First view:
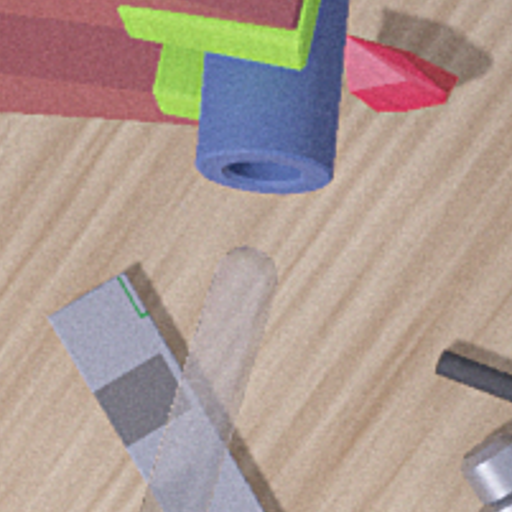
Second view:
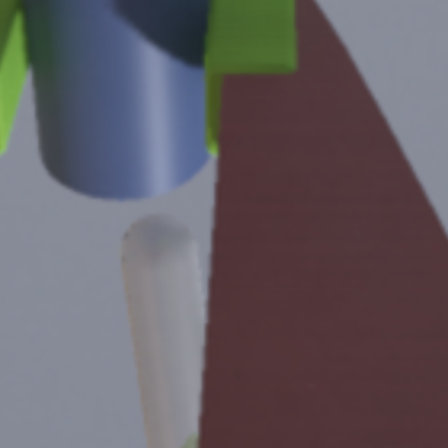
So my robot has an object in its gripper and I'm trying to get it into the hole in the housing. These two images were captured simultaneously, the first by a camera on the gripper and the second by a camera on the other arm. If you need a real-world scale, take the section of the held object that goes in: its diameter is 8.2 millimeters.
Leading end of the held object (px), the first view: [255, 249]
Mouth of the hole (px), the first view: [264, 174]
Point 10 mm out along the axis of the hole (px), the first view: [257, 253]
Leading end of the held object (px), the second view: [154, 219]
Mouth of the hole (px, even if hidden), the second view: [126, 145]
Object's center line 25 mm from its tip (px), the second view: [180, 413]
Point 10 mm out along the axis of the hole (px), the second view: [131, 218]
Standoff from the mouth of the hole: 10.1 mm
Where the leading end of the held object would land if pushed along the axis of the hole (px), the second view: [150, 145]
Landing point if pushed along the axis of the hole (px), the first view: [262, 169]
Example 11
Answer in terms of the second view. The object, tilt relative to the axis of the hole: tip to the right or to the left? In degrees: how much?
Left, 4 degrees
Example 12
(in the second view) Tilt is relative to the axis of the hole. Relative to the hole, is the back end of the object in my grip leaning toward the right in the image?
Yes
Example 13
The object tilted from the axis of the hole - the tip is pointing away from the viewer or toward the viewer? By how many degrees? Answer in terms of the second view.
Away, 12 degrees
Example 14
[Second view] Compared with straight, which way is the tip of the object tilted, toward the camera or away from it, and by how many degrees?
Away from the camera, 12°
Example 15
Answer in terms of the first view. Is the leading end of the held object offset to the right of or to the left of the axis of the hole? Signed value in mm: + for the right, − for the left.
-0.2
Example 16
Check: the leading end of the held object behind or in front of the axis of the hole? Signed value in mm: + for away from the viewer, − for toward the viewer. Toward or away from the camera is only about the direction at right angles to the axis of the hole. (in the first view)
-2.4
